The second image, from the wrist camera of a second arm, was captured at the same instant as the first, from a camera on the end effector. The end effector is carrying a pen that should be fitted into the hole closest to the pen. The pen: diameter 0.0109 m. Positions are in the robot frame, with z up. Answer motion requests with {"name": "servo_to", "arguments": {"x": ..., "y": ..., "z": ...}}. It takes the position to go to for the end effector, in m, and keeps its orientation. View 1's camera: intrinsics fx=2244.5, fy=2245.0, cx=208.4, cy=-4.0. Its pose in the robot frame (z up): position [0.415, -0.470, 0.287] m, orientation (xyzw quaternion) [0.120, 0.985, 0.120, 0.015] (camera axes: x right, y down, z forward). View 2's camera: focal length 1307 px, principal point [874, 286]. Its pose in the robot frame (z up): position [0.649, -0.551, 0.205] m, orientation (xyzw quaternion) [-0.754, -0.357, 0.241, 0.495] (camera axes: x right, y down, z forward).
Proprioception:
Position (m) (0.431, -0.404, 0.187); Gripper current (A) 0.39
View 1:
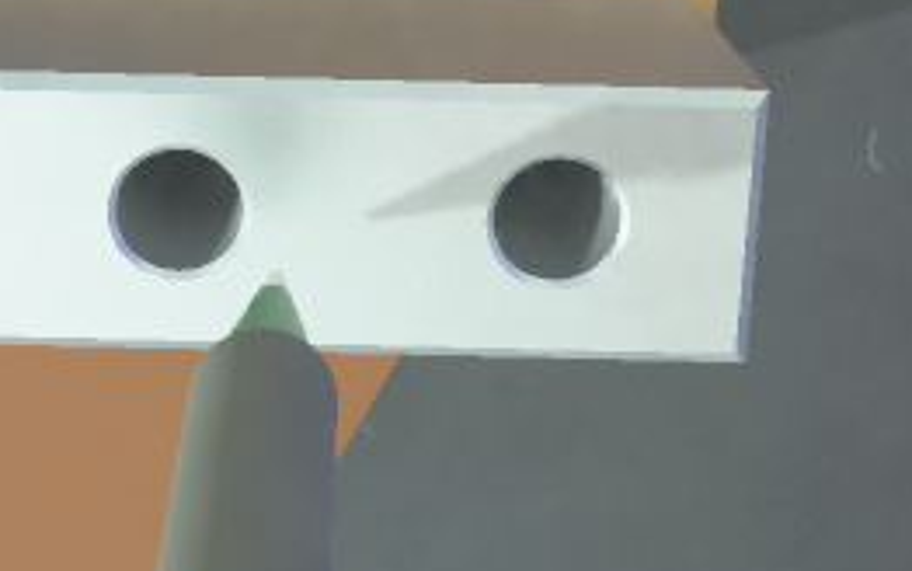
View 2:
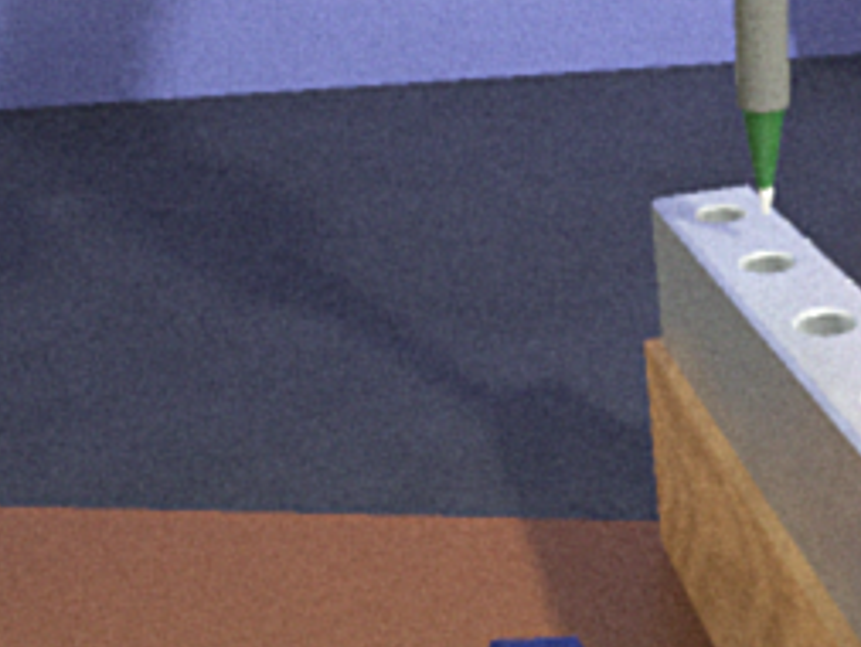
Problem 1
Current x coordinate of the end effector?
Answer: 0.431 m
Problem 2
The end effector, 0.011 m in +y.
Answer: {"name": "servo_to", "arguments": {"x": 0.431, "y": -0.393, "z": 0.187}}
